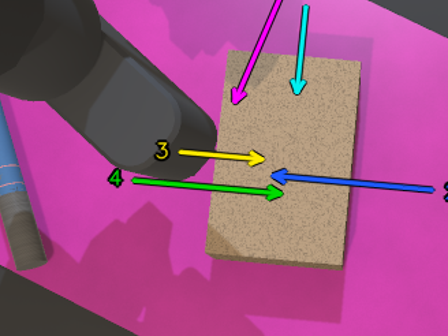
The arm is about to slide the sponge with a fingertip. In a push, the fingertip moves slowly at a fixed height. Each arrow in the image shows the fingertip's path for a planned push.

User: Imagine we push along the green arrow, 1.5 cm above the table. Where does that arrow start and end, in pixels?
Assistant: From (134, 180) to (280, 193)

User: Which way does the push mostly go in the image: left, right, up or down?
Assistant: right

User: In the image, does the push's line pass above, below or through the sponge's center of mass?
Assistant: Below it

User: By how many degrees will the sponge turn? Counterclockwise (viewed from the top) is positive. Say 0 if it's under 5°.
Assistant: 35
